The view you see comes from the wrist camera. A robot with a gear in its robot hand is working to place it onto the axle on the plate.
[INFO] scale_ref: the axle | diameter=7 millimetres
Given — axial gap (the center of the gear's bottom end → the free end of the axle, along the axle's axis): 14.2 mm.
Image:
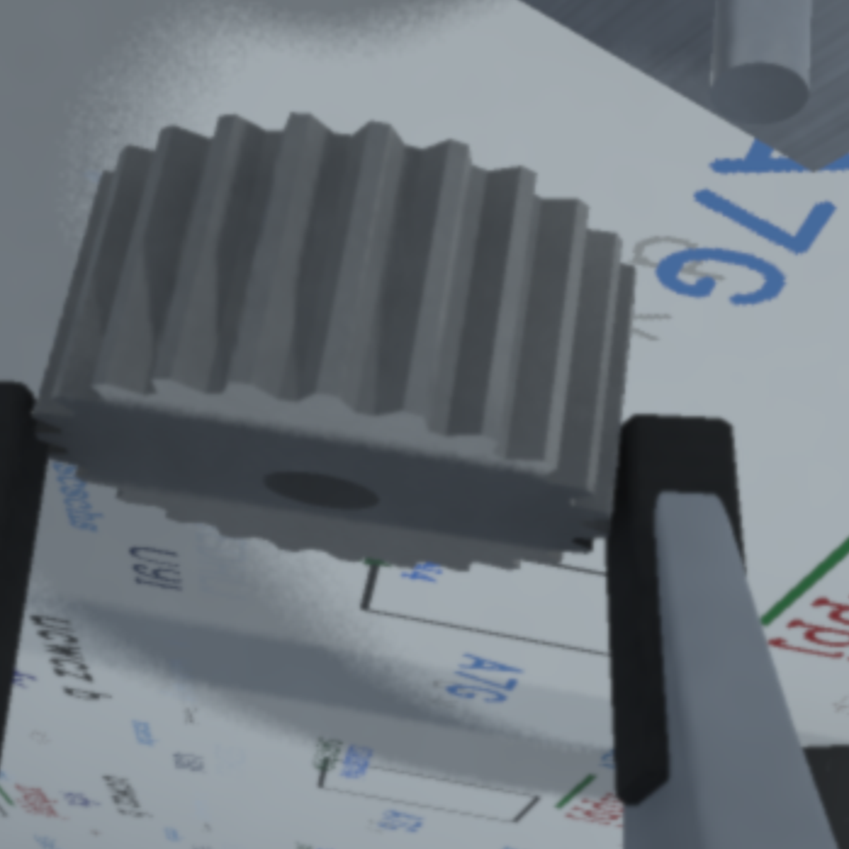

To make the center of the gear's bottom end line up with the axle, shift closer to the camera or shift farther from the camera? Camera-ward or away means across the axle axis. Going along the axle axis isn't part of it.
closer
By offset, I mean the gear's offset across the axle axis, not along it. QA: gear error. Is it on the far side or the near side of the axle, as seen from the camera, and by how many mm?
Far side, 6.1 mm
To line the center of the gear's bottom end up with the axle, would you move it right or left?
right
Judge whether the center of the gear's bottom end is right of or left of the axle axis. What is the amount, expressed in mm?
left, 26.5 mm
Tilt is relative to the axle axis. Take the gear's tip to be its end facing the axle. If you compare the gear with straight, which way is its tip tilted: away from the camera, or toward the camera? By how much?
Toward the camera, 6 degrees
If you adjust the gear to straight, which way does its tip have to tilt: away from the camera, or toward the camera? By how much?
Away from the camera, 6 degrees
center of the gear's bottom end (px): [365, 259]
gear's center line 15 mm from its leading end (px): [327, 456]
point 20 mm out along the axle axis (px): [747, 335]
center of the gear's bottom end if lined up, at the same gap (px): [751, 260]
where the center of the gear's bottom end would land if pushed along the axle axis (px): [397, 104]
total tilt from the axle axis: 6 degrees
